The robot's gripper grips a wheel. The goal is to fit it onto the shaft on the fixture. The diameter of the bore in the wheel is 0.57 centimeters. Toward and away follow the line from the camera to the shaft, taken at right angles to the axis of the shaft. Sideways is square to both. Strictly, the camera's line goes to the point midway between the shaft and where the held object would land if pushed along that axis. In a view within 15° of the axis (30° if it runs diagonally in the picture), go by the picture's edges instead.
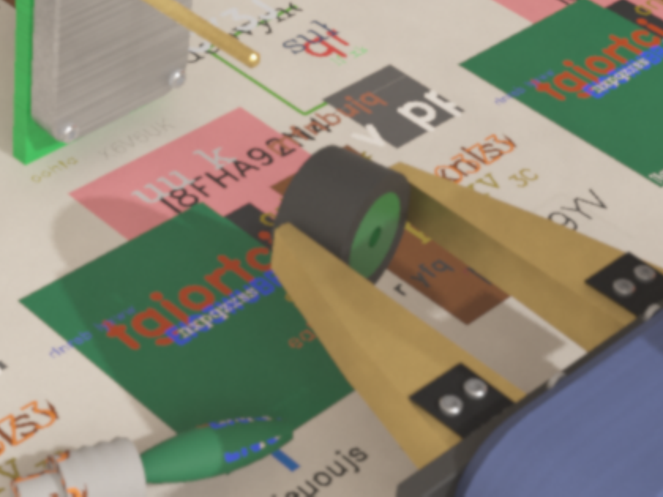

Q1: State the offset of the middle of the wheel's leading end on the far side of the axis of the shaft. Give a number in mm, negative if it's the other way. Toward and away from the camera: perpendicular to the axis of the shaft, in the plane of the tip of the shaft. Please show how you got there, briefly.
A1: Leading end at (307, 206), shaft at (256, 61)
Gap along the axis ≈ 47.1 mm
Pushed straight on, it lands at (177, 119)
Its miss has a component of 35.4 px nearer to the camera
Scale that way ≈ 2.09 px/mm
Offset = 35.4 / 2.09 = 16.9 mm
Final answer: -16.9

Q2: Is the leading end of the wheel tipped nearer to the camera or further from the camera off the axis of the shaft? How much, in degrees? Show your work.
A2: Leading end at (307, 206)
10 mm back along its center line: (341, 222)
If it were straight, that would be at (337, 226)
The difference has a component of 1.8 px further from the camera
At about 1.96 px/mm, that's 1.8 / 1.96 = 0.9 mm
Its back end leans asin(0.9 / 10) = 5° that way, so its leading end points nearer to the camera
Final answer: Nearer, 5°

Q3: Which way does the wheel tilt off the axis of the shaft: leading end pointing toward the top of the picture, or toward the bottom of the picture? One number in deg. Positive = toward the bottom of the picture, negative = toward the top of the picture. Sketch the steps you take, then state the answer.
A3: Leading end at (307, 206)
10 mm back along its center line: (341, 222)
If it were straight, that would be at (337, 226)
The difference has a component of 6.0 px toward the top of the picture
At about 4.1 px/mm, that's 6.0 / 4.1 = 1.5 mm
Its back end leans asin(1.5 / 10) = 9° that way, so its leading end points toward the bottom of the picture
Final answer: 9

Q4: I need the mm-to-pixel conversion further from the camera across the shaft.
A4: 2.0
